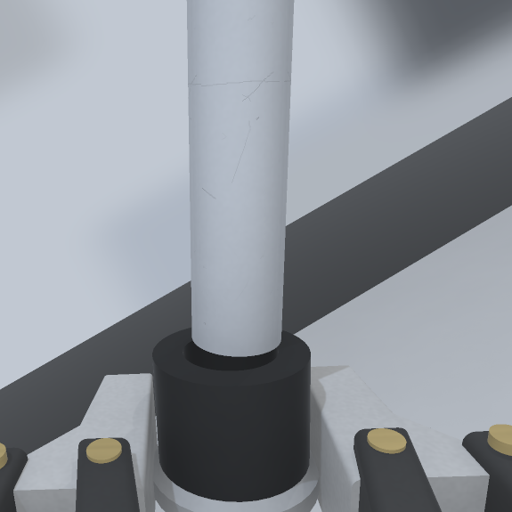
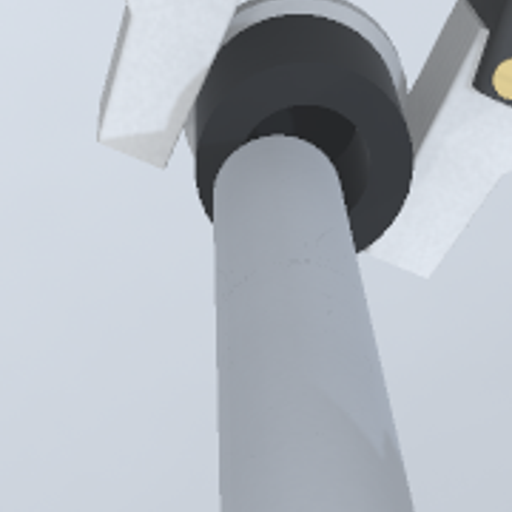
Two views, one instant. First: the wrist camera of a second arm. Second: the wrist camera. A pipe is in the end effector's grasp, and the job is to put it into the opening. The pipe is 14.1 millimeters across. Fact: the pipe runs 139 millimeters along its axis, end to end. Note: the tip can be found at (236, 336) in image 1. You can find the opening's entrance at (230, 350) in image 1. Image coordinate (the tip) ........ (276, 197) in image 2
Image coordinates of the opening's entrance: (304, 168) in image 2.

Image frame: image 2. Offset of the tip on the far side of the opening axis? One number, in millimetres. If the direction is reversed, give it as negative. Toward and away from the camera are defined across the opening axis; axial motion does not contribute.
+2.7
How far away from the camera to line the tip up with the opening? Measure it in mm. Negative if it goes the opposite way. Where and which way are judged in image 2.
-2.7
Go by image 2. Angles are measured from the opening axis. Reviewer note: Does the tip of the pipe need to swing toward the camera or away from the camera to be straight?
The tip needs to swing 3° toward the camera.
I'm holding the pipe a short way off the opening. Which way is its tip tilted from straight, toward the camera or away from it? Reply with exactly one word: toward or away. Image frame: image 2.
away
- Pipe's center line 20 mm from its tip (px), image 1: (237, 213)
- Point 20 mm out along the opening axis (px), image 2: (315, 241)
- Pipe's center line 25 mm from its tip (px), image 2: (287, 280)
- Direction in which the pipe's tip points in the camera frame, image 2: [0.01, -0.45, 0.89]
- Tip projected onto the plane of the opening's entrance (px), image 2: (276, 195)
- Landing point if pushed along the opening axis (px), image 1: (236, 339)
